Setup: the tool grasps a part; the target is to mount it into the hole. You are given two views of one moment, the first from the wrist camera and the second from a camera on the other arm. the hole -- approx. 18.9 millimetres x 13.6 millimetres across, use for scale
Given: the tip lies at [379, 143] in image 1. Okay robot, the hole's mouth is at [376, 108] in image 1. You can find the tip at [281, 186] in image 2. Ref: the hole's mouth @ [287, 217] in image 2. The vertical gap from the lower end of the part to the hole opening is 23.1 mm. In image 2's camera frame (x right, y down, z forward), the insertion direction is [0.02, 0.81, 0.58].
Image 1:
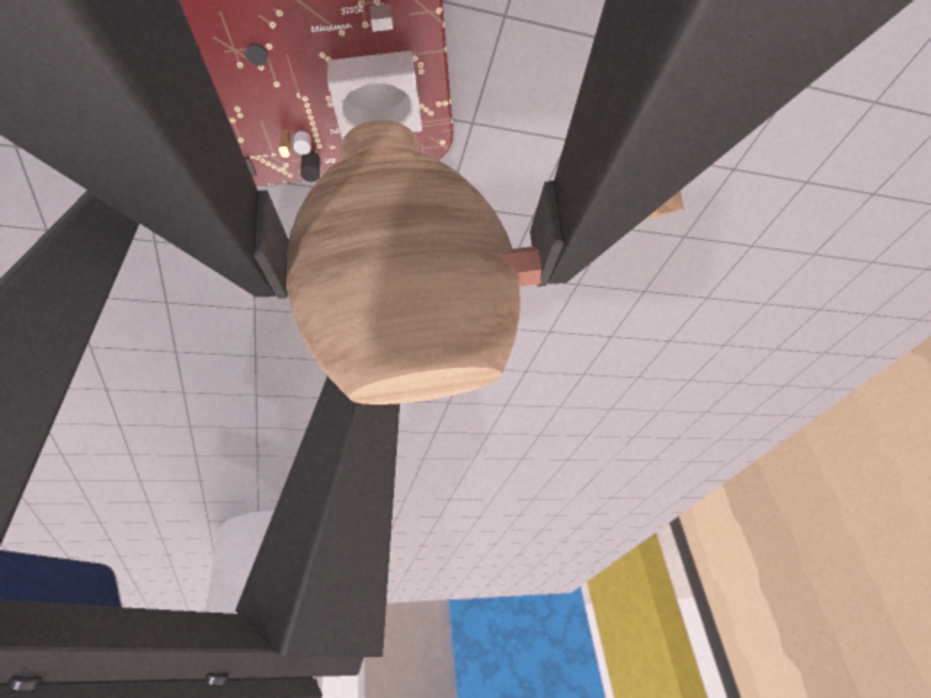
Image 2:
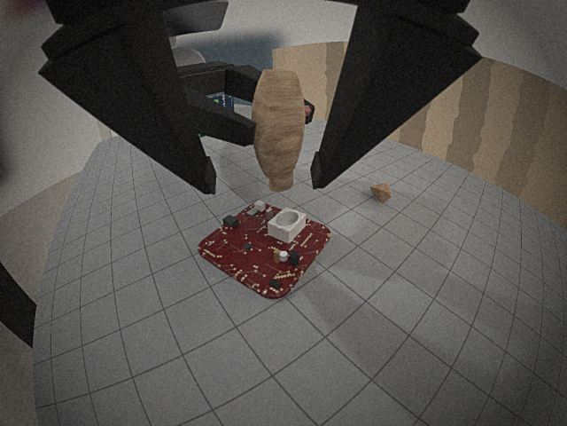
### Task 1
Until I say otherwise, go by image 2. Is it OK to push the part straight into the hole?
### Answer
No. Swing the part's back end 5 degrees nearer to the camera, pivoting on its tip. Twist it 5 degrees anticlockwise, as seen from its back end. Move the part 3.4 mm to the right and 3.2 mm nearer to the camera. Then guide it straight in.
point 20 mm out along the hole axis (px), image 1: [379, 152]
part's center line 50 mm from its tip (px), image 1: [407, 289]
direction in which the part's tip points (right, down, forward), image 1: [-0.20, -0.77, 0.61]
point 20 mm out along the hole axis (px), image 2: [286, 193]
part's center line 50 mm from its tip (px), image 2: [280, 108]
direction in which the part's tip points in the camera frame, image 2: [0.00, 0.86, 0.51]
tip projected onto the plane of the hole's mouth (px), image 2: [282, 215]
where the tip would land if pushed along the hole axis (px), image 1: [376, 92]
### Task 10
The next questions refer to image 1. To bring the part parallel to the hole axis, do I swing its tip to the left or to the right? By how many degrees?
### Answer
right, 5 degrees
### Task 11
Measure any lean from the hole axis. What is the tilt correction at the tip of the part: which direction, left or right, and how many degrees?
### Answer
Right, 5°
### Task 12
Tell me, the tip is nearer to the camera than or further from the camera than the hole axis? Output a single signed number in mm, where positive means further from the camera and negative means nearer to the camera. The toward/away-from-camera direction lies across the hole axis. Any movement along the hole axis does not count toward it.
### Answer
-4.7
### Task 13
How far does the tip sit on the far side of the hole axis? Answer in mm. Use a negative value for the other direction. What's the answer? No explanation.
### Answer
-4.7
